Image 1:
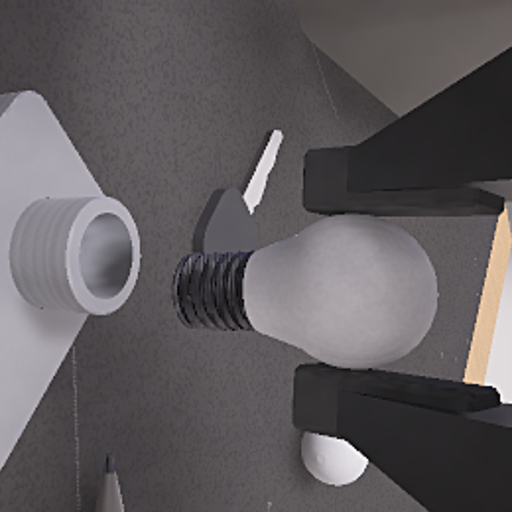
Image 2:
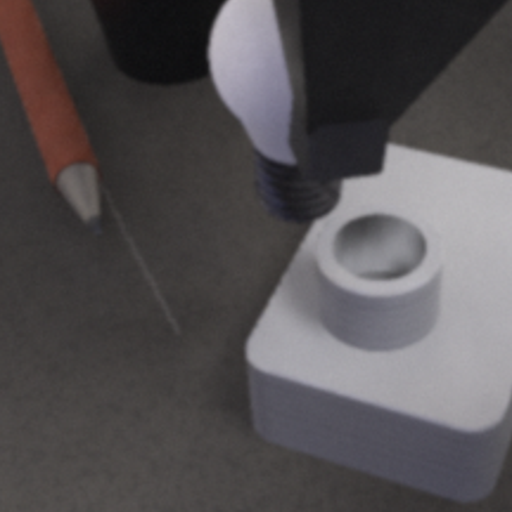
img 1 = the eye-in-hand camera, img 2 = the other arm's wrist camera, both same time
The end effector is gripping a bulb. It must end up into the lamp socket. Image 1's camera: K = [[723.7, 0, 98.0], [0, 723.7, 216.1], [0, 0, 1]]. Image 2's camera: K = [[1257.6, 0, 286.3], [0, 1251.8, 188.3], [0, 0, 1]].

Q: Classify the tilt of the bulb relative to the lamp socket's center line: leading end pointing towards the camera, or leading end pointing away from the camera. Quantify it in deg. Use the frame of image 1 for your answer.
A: 0°
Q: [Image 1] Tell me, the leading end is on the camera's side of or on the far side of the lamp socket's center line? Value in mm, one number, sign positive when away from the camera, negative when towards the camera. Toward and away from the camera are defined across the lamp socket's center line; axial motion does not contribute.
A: 10.0
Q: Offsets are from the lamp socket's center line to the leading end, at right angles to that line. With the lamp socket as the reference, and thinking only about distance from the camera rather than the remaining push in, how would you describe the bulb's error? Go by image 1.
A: Further from the camera than the target
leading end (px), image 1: [190, 291]
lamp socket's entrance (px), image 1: [107, 255]
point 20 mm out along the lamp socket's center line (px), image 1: [223, 261]
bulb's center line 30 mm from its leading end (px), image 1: [390, 290]
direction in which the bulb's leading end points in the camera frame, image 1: [-0.78, 0.07, 0.62]
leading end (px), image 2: [299, 193]
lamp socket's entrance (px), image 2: [379, 246]
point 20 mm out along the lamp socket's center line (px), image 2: [380, 138]
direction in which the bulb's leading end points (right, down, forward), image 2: [0.03, 0.68, 0.73]
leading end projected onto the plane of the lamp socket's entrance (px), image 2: [301, 240]
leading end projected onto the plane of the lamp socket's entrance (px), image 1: [143, 287]
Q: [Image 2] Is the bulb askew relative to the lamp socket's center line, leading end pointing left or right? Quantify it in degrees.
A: left, 1°
